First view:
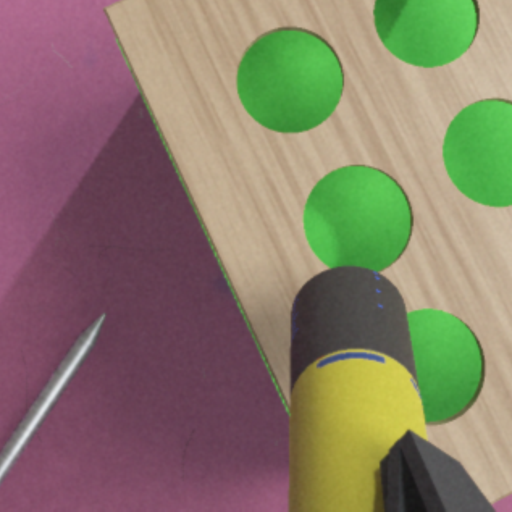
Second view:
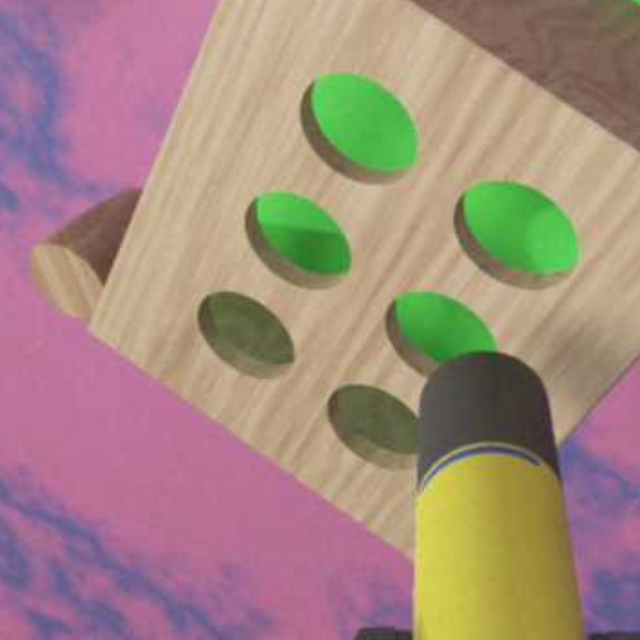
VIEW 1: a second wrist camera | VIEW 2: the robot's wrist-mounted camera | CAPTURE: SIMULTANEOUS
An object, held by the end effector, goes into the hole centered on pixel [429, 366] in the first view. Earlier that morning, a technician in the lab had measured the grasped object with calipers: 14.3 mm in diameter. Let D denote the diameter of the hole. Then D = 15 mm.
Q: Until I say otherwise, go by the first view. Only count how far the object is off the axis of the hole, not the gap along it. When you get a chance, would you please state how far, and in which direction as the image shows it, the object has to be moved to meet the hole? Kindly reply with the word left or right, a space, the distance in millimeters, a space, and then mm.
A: right 12 mm
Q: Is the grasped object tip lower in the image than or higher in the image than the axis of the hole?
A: higher
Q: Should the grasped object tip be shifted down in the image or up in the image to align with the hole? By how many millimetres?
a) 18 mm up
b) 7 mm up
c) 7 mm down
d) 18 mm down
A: c
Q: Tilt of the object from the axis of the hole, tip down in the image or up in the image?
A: up
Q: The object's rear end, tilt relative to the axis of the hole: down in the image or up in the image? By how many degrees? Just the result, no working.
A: down, 28°
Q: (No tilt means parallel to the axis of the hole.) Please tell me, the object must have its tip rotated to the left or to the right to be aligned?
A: To the left.
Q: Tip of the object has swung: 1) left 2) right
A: 2
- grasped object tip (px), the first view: (348, 315)
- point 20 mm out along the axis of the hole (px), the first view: (454, 383)
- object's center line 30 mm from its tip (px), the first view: (360, 477)
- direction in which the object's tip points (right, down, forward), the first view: [0.02, -0.30, 0.95]
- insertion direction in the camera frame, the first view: [-0.01, 0.19, 0.98]
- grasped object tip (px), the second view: (483, 407)
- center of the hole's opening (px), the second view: (515, 236)
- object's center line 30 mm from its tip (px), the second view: (495, 585)
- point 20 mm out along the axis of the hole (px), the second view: (444, 352)
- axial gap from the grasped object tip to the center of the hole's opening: 13 mm
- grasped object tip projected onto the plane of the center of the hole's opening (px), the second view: (525, 331)
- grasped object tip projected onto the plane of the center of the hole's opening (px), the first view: (340, 310)
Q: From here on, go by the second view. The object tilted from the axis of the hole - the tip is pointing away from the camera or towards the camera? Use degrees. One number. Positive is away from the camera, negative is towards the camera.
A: 24
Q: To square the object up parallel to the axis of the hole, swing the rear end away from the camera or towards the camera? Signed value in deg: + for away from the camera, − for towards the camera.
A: 24
